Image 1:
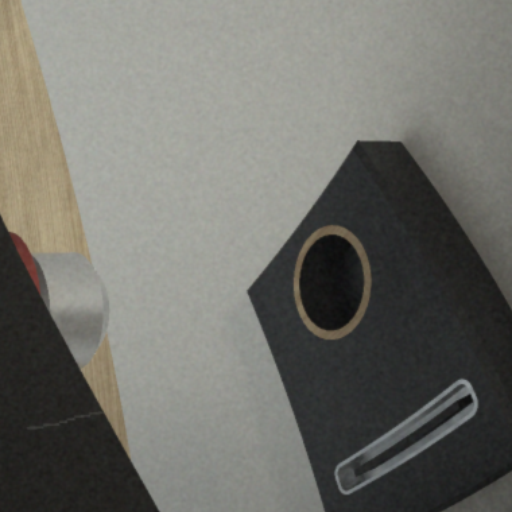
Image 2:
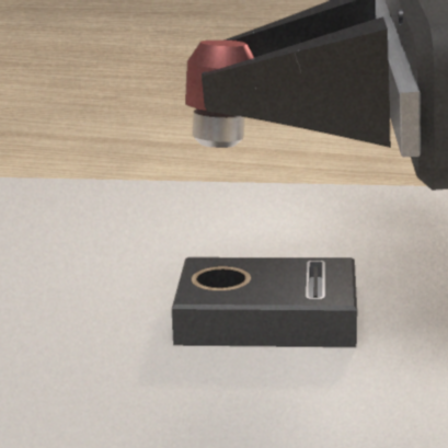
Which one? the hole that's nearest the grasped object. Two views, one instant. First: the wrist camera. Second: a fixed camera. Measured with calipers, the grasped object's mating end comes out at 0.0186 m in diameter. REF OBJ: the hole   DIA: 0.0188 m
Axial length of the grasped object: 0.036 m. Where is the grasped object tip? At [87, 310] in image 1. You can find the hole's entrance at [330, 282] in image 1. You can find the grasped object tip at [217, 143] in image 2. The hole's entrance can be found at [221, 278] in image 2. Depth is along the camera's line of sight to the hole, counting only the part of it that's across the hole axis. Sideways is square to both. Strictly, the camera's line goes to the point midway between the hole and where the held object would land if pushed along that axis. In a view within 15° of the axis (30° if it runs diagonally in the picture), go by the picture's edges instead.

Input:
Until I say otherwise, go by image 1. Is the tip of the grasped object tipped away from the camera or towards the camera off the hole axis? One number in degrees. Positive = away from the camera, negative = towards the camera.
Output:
7
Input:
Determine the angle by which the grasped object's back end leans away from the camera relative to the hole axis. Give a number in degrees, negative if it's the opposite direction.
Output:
-7
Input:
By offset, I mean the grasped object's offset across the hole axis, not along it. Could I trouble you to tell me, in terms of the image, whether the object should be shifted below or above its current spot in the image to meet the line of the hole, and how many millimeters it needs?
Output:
Above, 1 mm
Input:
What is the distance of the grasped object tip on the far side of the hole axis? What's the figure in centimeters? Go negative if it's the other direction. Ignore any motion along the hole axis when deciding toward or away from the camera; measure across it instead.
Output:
0.1
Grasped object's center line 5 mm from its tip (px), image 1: [59, 312]
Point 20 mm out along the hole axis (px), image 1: [254, 293]
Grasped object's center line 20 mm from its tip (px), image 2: [220, 88]
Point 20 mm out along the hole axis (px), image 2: [219, 228]
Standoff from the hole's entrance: 5.3 cm
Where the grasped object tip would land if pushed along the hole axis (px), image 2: [221, 279]
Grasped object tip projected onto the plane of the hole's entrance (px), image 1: [328, 286]
